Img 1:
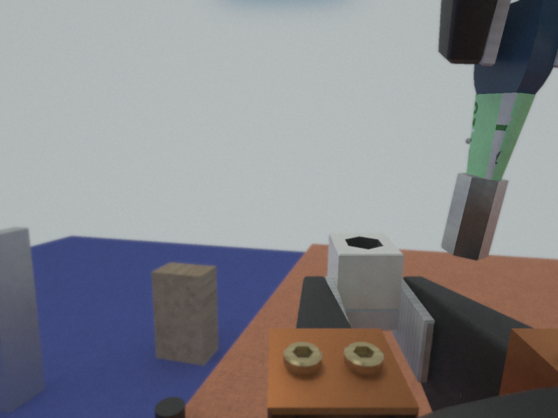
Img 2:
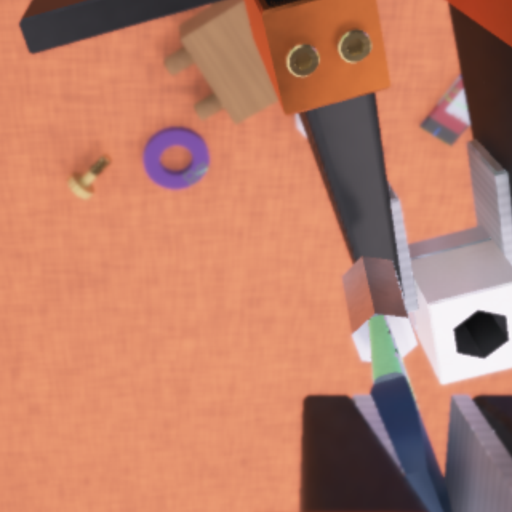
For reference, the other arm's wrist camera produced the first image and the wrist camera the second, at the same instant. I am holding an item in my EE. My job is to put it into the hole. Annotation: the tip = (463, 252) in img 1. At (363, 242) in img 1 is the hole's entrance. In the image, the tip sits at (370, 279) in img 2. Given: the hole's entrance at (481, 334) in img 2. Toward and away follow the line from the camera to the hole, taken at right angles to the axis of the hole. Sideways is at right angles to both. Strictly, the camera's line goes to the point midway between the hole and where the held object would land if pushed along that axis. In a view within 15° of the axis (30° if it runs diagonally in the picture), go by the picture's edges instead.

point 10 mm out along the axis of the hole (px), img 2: (500, 365)
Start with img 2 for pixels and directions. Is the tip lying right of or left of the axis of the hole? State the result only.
left
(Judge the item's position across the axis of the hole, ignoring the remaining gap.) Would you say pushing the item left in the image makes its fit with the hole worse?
Yes
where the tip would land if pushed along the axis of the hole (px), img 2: (364, 265)
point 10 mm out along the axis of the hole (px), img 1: (365, 209)
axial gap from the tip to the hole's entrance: 4.9 mm
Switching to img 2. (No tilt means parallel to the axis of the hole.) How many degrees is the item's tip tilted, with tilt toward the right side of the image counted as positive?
6°
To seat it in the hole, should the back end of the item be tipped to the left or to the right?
right
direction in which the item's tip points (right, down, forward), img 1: [-0.10, 0.96, 0.26]
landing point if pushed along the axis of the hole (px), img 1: (461, 271)
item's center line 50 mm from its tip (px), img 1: (521, 24)
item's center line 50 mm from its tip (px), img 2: (418, 485)
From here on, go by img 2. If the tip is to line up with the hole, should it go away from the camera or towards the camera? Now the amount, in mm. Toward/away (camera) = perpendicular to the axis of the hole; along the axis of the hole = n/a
away, 25.3 mm
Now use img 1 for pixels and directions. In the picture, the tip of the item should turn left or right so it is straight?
right
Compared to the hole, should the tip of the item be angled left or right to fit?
Right.
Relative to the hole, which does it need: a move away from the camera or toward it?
away
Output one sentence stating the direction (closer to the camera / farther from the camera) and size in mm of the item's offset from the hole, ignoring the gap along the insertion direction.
The item is 13.3 mm closer to the camera.
